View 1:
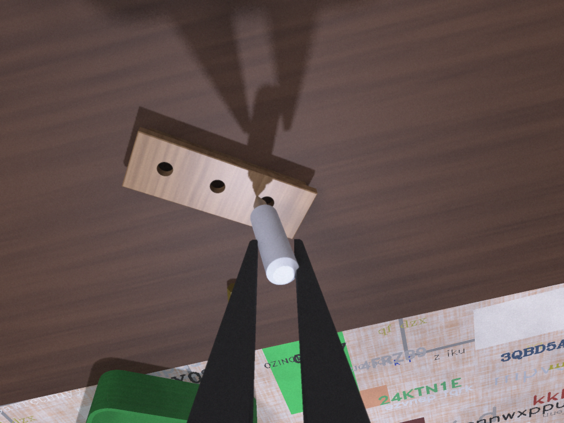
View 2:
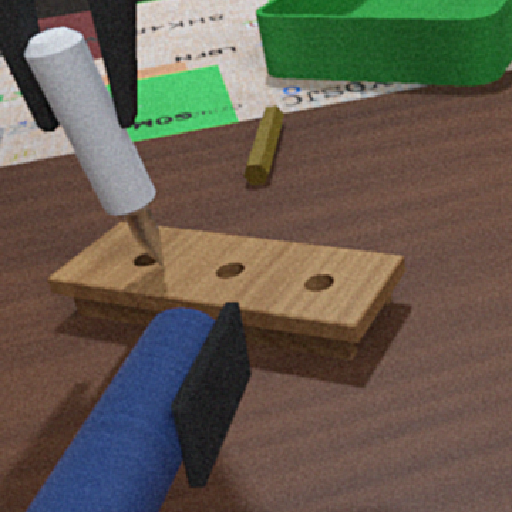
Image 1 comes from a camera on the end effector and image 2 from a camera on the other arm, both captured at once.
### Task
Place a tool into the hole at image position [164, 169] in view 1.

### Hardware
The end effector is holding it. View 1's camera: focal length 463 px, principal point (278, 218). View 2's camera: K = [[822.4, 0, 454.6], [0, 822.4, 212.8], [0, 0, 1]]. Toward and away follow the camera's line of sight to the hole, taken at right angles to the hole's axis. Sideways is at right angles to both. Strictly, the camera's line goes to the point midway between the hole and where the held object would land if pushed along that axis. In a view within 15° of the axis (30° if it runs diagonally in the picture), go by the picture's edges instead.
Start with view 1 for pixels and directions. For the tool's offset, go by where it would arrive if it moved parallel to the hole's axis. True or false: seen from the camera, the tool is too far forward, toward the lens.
False
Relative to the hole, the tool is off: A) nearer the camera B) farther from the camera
B
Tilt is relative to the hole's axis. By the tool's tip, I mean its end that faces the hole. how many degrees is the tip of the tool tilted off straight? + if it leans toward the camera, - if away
-5°
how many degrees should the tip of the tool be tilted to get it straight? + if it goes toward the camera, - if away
+5°
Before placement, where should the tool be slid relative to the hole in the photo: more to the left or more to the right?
It should be slid more to the left.
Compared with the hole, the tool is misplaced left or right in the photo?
Right
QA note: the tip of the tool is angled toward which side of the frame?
Left
